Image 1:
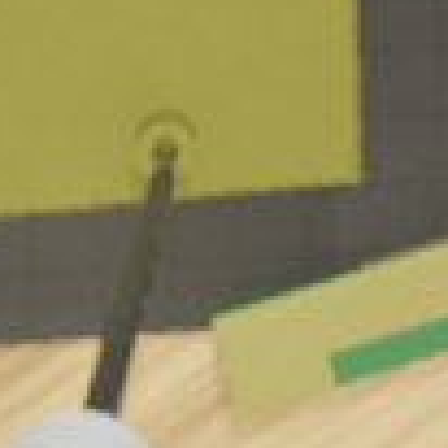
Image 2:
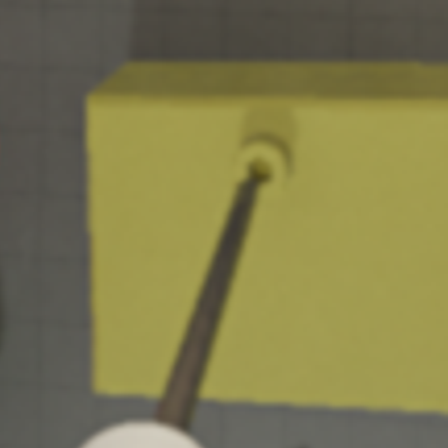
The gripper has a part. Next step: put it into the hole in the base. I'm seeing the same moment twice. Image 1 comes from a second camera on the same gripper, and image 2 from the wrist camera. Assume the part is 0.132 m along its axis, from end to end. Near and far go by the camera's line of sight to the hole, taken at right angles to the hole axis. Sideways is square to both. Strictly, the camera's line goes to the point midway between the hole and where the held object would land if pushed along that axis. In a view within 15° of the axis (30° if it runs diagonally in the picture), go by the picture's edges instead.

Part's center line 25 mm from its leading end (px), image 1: [142, 256]
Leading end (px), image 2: [249, 188]
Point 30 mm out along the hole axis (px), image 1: [160, 248]
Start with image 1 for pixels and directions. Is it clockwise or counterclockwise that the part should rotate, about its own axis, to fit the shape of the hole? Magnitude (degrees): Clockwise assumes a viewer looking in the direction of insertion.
Hard to tell from this view: somewhere between 13 degrees clockwise and 26 degrees counterclockwise. I'd look again from closer, or from another side.
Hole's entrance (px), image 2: [258, 172]
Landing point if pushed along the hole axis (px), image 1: [165, 154]
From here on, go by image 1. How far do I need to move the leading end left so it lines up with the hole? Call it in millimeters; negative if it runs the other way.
0.0
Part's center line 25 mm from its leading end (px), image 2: [222, 268]
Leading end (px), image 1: [164, 174]
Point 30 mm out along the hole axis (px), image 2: [210, 257]
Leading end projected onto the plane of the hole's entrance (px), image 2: [259, 170]
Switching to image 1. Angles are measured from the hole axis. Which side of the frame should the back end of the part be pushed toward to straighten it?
Right
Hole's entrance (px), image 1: [165, 152]
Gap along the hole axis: 7.2 mm
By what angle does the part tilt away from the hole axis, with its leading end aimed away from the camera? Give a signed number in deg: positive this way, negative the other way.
1
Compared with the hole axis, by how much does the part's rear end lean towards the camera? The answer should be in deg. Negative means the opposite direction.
1
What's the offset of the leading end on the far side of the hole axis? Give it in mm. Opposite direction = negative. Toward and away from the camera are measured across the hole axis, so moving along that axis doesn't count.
0.3
